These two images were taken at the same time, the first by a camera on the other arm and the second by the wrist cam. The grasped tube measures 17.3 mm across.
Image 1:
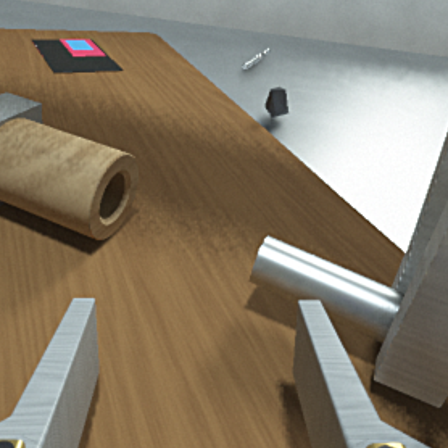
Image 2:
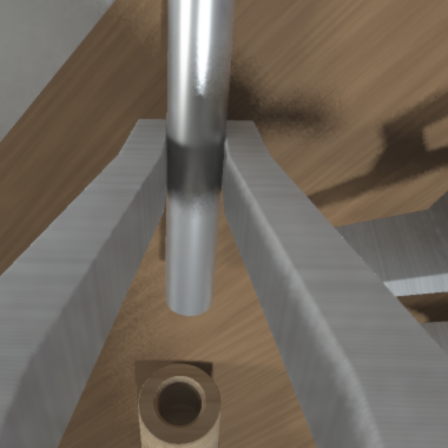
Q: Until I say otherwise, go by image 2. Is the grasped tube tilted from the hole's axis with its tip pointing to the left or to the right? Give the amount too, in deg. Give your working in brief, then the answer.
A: Tip at x=189, y=297
50 mm back along its center line: x=194, y=174
If it were straight, that would be at x=190, y=178
The difference has a component of 4.3 px to the right
At about 3.28 px/mm, that's 4.3 / 3.28 = 1.3 mm
Its tail end leans asin(1.3 / 50) = 1° that way, so its tip points to the left
So: 1° left
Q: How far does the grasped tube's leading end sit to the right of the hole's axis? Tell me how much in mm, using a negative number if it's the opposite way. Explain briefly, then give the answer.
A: Tip at x=189, y=297, hole at x=179, y=400
Gap along the axis ≈ 61.2 mm
Pushed straight in, it lands at x=188, y=399
Its miss has a component of 8.6 px to the right
Scale that way ≈ 2.31 px/mm
Offset = 8.6 / 2.31 = 3.7 mm
So: 3.7
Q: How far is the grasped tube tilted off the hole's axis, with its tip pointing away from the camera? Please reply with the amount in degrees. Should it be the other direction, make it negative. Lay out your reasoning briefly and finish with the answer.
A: Tip at x=189, y=297
50 mm back along its center line: x=194, y=174
If it were straight, that would be at x=190, y=178
The difference has a component of 4.2 px further from the camera
At about 1.65 px/mm, that's 4.2 / 1.65 = 2.5 mm
Its tail end leans asin(2.5 / 50) = 3° that way, so its tip points nearer to the camera
So: -3
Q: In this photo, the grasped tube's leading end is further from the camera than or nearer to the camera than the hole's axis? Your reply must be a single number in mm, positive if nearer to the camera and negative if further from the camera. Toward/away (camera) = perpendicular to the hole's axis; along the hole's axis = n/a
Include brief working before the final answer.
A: Image 2: tip at x=189, y=297, hole at x=179, y=400
Image 1: tip at x=259, y=259, hole at x=115, y=197
Let g be the gap along the axis, d the offset away from image 2's camera, and s the offset to the right in image 2
s ≈ 3.7 mm
In image 2 it looks 32.1 mm out along the axis: 0.52 g + 0.85 d - 0.02 s = 32.1
In image 1 it looks 54.1 mm out along the axis: 0.9 g + 0.27 d - 0.33 s = 54.1
Solving: g = 61.4 mm, d = 0.3 mm
So: -0.3
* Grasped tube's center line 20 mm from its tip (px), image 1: x=314, y=283
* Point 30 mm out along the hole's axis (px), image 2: x=179, y=355
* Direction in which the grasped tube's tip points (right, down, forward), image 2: [-0.03, 0.90, 0.43]
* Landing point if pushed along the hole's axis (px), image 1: x=110, y=202
